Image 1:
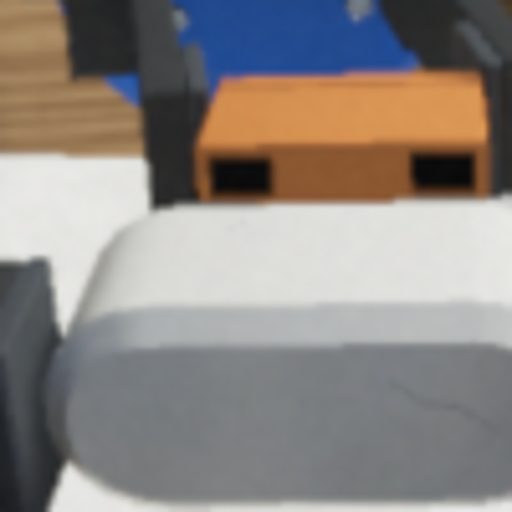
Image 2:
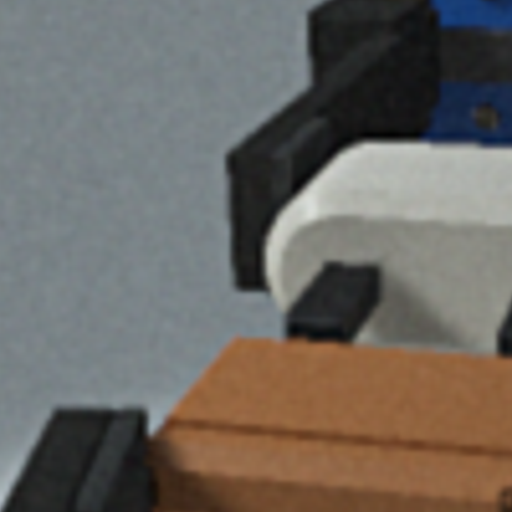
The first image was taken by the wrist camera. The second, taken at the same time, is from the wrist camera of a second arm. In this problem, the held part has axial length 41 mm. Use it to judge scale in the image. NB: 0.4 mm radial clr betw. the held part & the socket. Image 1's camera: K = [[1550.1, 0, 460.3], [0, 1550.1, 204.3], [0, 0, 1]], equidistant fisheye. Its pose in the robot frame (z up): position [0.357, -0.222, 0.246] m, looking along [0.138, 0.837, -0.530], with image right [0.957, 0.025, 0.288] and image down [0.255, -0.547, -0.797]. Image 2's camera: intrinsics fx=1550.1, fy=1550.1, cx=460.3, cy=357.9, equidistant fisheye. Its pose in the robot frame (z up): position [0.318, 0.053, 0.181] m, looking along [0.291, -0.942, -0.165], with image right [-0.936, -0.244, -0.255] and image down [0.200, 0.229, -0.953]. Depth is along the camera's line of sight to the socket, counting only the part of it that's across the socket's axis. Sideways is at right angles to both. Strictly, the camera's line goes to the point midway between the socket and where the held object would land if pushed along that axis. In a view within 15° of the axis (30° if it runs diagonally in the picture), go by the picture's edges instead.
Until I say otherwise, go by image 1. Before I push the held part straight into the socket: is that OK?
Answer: Yes. It's lined up and straight, so slide it straight in.
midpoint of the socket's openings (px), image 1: (341, 174)
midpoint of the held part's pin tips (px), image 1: (337, 215)
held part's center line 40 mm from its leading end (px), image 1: (314, 420)
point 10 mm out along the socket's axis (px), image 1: (337, 211)
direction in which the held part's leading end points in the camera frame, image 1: [-0.03, -0.40, 0.92]
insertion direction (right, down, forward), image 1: [-0.03, -0.40, 0.92]
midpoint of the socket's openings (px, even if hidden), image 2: (394, 384)
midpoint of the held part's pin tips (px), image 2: (418, 345)
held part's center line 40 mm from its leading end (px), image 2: (490, 220)
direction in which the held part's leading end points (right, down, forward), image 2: [-0.20, 0.39, -0.90]
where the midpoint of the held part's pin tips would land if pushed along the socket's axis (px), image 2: (394, 388)
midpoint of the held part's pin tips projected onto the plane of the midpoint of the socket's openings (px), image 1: (341, 177)
